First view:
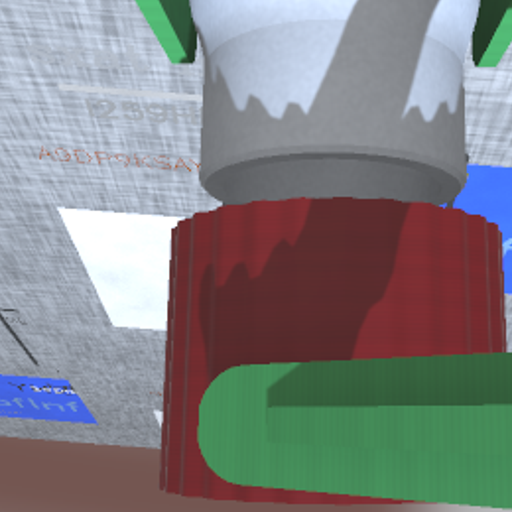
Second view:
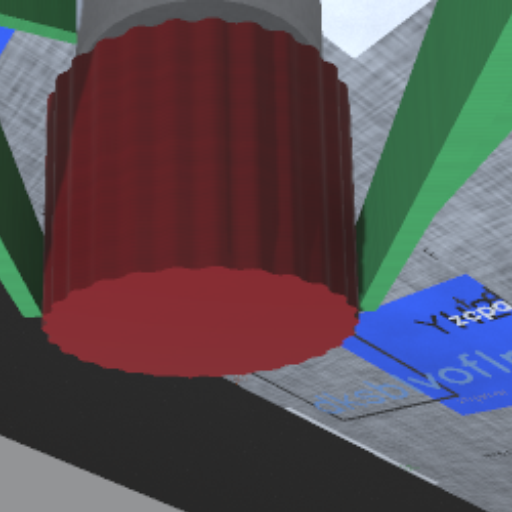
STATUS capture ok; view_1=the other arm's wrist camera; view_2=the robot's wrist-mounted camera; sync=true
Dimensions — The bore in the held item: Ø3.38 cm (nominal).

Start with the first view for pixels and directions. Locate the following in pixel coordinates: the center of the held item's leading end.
x=336, y=238
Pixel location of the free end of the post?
x=332, y=191
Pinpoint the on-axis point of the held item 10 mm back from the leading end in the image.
x=335, y=322
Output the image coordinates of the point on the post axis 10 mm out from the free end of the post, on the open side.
x=331, y=272
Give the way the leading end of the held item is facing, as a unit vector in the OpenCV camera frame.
[0.01, -0.98, 0.22]
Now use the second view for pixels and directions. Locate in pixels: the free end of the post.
x=199, y=83
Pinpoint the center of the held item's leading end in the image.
x=197, y=122
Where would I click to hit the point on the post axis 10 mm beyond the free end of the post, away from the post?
x=199, y=154
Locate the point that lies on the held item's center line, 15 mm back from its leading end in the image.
x=198, y=230
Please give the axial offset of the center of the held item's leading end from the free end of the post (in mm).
6.0
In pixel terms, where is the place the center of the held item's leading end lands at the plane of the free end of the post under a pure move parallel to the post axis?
x=197, y=80
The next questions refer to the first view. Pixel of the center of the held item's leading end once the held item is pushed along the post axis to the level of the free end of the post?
x=336, y=190
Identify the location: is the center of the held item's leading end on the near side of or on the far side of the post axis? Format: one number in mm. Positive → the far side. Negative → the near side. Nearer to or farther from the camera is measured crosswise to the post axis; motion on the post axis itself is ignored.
-0.6
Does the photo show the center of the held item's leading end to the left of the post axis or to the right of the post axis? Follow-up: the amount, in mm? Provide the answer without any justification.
0.5 mm right
